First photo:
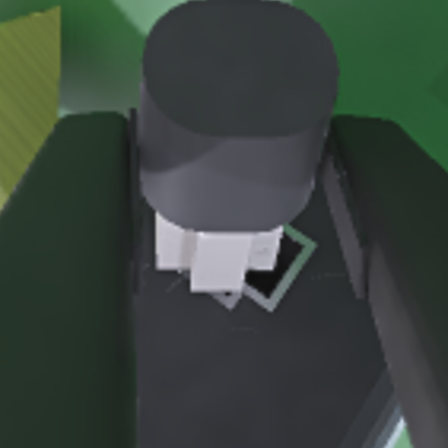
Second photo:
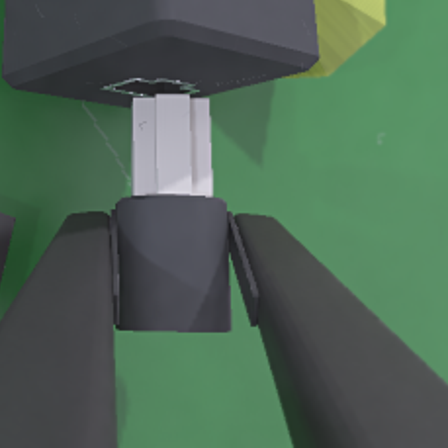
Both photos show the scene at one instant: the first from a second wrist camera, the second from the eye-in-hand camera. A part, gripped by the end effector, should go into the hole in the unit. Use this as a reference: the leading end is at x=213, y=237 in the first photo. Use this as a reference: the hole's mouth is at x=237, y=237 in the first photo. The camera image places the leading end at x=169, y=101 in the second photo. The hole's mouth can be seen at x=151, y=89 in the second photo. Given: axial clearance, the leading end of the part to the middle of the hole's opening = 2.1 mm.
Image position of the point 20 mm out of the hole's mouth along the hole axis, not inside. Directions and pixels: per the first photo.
x=252, y=141
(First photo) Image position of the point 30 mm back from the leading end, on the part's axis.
x=237, y=83
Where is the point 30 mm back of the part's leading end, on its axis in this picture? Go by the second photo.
x=173, y=307
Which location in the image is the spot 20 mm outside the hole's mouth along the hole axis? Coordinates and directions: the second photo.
x=154, y=220
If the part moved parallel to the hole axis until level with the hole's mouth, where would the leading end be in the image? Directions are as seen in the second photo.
x=168, y=88
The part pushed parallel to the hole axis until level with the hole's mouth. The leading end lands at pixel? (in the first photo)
x=211, y=246
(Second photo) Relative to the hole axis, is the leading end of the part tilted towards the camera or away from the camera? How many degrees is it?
away, 1°
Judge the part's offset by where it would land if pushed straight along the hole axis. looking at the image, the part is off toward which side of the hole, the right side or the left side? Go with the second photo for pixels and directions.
the right side
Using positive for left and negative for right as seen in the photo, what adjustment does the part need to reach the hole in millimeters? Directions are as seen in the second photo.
+3 mm
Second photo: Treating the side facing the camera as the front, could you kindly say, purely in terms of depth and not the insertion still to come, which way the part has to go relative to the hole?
Toward the back
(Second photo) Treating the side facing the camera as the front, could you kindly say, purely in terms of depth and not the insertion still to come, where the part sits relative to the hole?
In front of it
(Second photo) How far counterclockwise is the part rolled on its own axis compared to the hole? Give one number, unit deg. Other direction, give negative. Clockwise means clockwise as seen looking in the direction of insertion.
37
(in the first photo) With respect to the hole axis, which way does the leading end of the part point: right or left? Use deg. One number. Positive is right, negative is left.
-1
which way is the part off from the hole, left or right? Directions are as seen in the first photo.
left
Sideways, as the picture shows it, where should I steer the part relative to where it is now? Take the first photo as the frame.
Further right
